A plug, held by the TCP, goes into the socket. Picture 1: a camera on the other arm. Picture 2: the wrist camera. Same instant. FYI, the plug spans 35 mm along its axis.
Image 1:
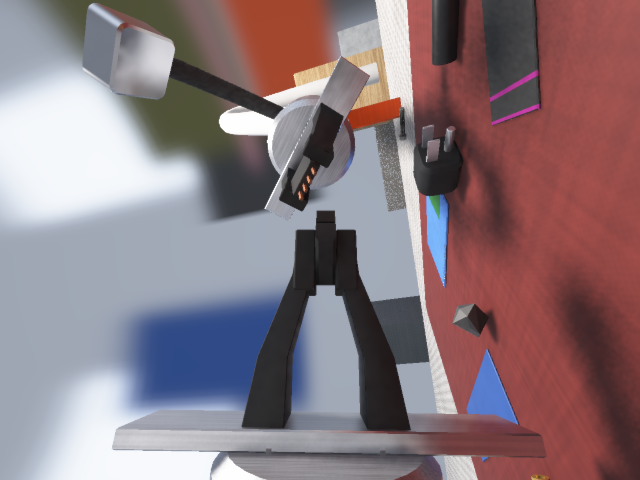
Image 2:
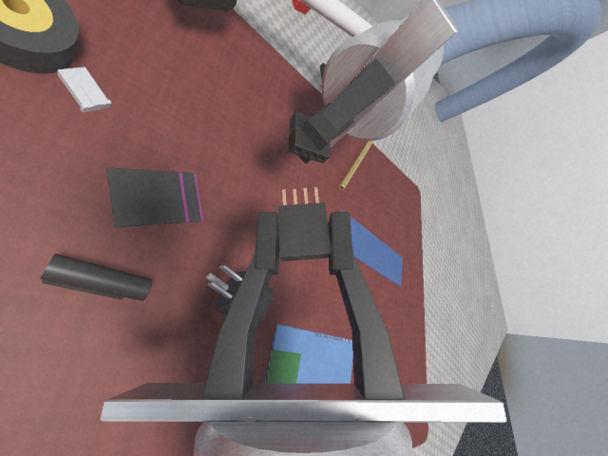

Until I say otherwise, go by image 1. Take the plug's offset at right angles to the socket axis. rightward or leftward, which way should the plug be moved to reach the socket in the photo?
rightward

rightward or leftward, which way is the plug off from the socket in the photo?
leftward

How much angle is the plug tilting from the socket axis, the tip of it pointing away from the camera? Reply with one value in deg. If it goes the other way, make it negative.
-1

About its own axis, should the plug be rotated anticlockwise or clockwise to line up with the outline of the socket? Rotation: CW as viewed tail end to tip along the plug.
clockwise

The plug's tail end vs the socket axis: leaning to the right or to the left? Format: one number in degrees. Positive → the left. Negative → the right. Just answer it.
9

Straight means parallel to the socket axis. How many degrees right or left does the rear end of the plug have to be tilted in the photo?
9° right.

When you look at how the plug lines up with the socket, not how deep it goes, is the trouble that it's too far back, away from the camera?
No

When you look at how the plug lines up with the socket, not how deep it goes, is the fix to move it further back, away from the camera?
Yes
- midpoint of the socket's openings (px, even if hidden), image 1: [325, 233]
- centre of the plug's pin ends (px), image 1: [308, 186]
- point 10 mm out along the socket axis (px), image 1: [325, 222]
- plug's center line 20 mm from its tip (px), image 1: [304, 175]
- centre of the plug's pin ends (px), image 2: [299, 189]
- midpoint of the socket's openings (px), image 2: [309, 154]
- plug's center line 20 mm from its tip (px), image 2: [303, 226]
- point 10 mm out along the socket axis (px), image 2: [310, 170]
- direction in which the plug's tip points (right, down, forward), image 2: [-0.08, -0.89, 0.44]
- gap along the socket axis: 29 mm
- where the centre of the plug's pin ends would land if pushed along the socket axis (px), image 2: [300, 139]
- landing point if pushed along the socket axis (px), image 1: [304, 210]

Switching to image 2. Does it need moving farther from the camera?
Yes.

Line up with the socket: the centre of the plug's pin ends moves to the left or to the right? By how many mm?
5 mm right
